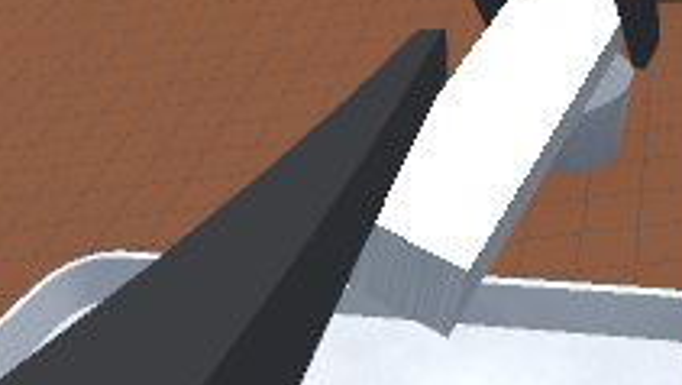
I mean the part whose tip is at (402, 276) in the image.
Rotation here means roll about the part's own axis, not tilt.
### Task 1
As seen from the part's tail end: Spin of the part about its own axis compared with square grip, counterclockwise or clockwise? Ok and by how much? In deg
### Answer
Counterclockwise, 28°
